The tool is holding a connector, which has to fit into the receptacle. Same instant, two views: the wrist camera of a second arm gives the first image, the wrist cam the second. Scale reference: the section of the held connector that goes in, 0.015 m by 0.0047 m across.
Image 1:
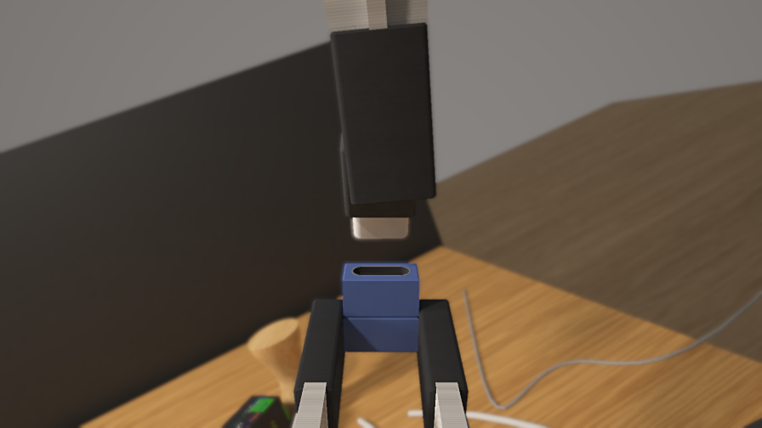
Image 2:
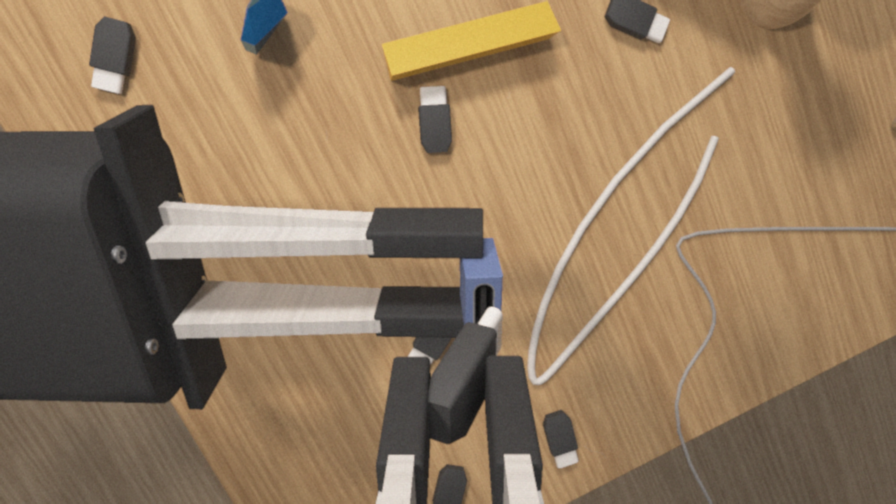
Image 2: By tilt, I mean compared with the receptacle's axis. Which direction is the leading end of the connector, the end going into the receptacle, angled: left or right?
right
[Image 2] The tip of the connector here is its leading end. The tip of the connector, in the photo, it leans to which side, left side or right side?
right
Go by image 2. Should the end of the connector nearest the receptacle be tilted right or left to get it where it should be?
left
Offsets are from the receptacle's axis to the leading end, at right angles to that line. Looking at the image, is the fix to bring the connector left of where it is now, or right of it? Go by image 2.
The fix is to bring it left.
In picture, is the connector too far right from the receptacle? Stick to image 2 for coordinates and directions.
Yes
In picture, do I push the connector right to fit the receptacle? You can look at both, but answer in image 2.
No
